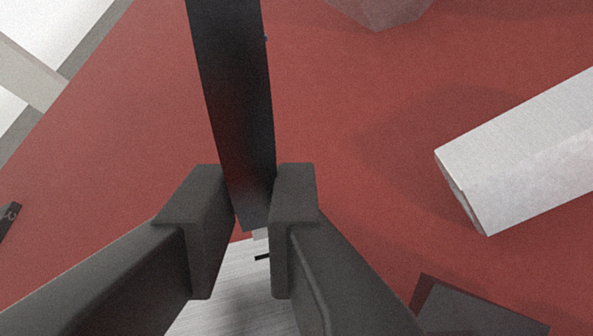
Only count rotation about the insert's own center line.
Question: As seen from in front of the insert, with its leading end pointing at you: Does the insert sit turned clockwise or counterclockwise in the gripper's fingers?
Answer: Clockwise
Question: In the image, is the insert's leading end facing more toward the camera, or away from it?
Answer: Away
